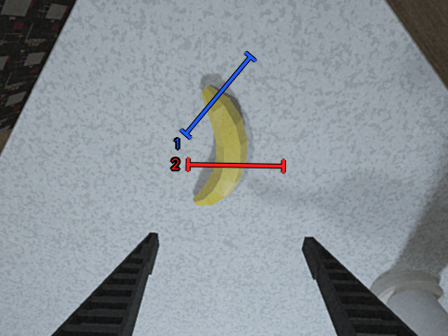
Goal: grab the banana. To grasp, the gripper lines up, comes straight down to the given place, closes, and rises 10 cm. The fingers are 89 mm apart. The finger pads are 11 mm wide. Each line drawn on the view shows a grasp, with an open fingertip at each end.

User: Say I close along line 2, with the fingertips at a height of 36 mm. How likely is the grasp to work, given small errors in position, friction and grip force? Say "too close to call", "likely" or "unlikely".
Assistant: unlikely
